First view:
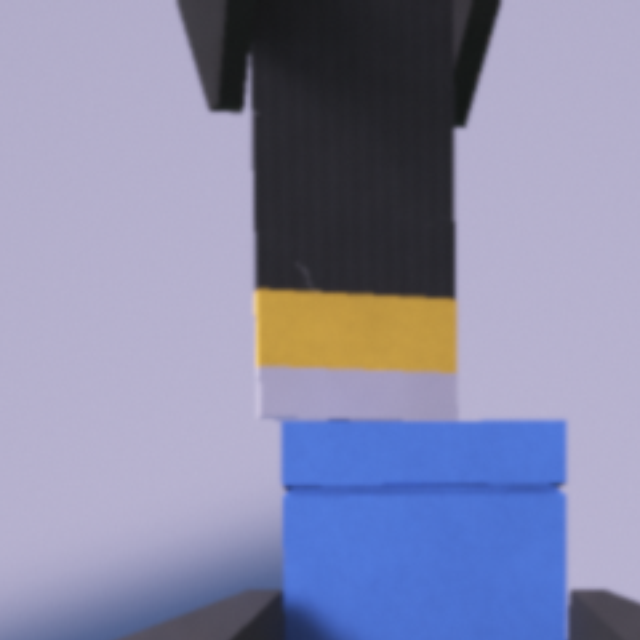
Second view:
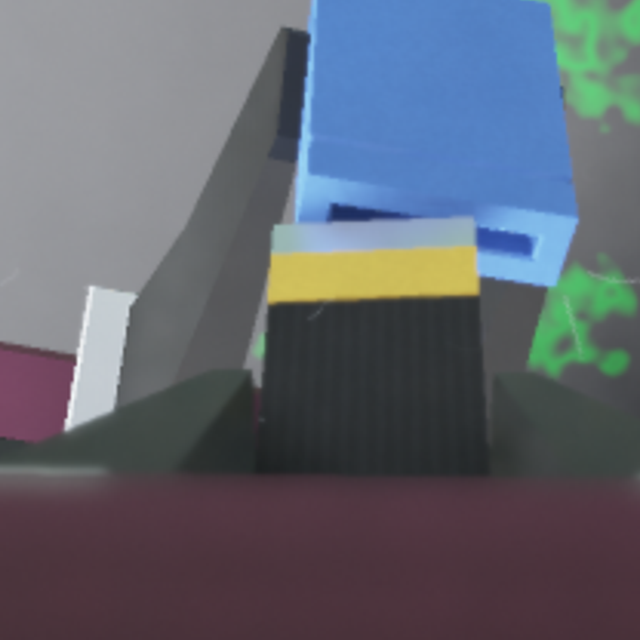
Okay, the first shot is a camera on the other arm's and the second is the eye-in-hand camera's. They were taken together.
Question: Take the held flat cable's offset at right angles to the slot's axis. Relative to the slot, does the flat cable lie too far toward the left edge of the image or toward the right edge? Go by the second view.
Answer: It lies too far toward the left edge.

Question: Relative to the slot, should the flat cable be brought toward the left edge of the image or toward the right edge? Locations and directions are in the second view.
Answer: It should be brought toward the right edge.

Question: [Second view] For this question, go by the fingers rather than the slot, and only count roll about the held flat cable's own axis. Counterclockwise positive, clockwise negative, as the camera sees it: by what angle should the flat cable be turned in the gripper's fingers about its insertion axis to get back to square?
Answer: -3.3°

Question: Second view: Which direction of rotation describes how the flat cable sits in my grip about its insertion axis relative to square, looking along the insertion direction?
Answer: Counterclockwise

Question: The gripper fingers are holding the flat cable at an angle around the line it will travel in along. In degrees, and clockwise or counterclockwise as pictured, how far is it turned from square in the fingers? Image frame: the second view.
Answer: 3.3 degrees, counterclockwise

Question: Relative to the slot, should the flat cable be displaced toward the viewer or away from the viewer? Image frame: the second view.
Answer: Away from the viewer

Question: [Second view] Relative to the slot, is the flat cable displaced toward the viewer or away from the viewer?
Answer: Toward the viewer

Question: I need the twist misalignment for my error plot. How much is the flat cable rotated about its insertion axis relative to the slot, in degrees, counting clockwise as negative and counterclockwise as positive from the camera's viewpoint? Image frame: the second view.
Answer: 13.7°

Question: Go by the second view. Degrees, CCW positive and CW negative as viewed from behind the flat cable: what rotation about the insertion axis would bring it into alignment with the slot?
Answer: -13.7°

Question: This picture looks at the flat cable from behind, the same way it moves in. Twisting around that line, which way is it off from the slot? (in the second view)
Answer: Counterclockwise.
